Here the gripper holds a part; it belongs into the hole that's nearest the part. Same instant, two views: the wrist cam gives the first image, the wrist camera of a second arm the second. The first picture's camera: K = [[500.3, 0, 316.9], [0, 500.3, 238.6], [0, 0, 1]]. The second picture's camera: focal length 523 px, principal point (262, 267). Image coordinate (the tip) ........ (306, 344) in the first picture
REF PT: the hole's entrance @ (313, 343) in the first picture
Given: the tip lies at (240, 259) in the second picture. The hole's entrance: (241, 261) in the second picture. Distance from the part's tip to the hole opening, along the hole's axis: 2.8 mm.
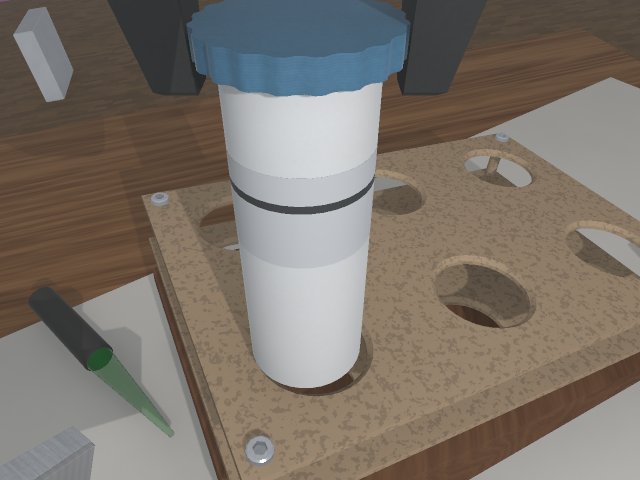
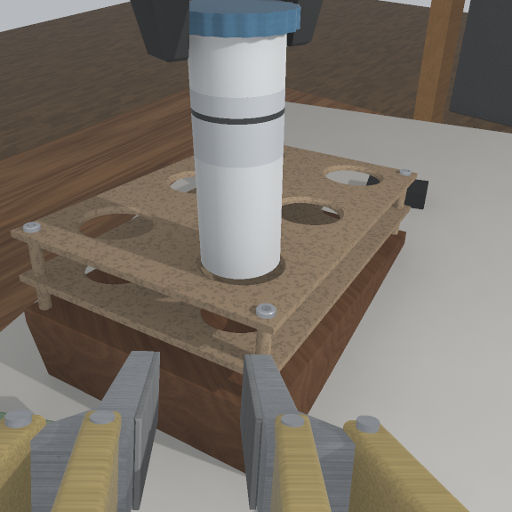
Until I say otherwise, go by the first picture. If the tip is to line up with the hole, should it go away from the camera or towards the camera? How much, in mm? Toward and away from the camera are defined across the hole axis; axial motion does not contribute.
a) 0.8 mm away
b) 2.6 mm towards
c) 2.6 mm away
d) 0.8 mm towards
c
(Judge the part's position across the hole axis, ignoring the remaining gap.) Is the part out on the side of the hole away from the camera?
No
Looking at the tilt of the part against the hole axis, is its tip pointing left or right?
right
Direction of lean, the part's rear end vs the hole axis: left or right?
left
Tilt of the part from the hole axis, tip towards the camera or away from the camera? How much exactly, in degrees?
away, 1.3 degrees
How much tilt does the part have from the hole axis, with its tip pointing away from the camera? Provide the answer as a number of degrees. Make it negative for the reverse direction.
1.3
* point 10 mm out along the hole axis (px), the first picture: (316, 318)
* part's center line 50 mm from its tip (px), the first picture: (302, 181)
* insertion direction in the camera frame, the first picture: [-0.08, 0.78, 0.62]
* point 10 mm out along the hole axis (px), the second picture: (242, 236)
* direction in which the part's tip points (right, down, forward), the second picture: [-0.01, 0.84, 0.54]
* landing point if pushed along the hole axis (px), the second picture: (240, 266)
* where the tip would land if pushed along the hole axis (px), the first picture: (305, 350)
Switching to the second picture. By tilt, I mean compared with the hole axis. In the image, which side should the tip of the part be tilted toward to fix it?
Left
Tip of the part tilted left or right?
Right
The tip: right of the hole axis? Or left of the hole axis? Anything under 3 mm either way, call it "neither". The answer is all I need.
neither
